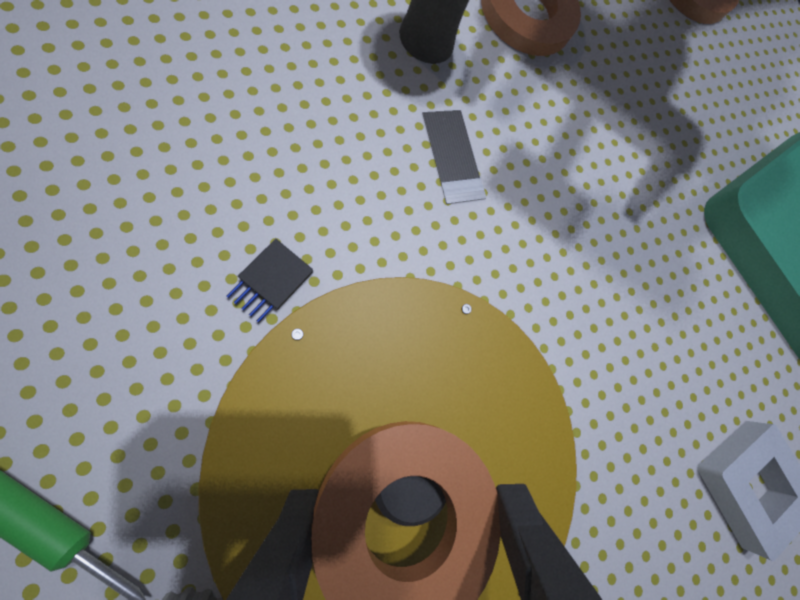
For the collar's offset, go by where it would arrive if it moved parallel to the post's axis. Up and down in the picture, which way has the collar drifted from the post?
Down

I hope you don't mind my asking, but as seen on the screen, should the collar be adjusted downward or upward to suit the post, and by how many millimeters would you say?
Upward, 8 mm

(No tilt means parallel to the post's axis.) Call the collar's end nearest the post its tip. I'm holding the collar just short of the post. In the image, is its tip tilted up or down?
Down

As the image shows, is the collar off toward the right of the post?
No

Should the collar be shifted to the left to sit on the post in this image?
No

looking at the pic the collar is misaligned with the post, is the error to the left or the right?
to the left
